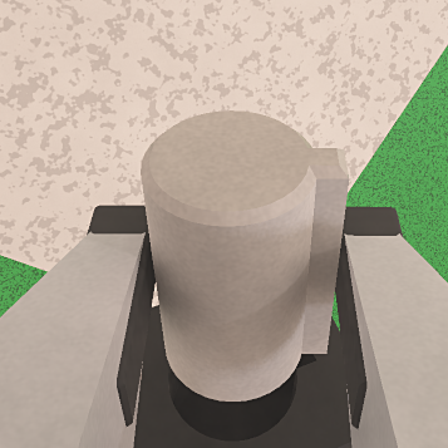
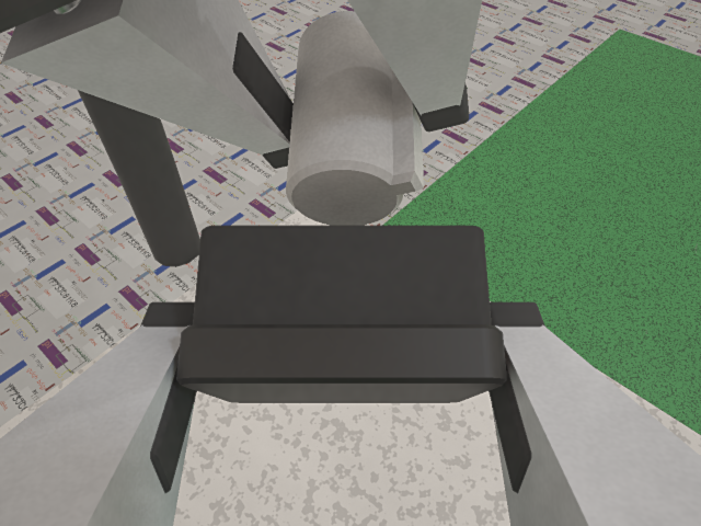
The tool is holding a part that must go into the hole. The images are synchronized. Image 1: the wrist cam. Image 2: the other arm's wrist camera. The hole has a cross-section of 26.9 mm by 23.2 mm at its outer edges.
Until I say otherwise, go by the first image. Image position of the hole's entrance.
(232, 374)
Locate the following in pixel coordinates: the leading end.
(234, 341)
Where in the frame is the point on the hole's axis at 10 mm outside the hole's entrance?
(233, 347)
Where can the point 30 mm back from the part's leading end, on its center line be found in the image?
(230, 210)
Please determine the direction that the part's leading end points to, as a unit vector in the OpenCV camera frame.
[0.00, 0.79, 0.61]
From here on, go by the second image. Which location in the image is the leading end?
(344, 200)
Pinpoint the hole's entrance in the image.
(343, 262)
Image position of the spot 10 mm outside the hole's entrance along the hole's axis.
(343, 212)
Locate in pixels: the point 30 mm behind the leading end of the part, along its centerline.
(348, 82)
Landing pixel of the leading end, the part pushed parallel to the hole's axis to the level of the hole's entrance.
(344, 262)
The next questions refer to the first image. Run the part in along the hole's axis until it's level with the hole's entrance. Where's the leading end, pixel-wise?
(233, 375)
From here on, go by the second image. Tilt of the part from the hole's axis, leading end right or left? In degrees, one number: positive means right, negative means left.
-1
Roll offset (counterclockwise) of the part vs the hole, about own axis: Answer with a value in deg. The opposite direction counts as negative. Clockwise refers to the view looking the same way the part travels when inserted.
-23
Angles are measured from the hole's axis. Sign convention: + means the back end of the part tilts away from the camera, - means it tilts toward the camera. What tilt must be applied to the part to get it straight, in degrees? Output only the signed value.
-7
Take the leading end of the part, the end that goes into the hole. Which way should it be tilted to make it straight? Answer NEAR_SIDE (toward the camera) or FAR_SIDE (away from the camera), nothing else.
FAR_SIDE
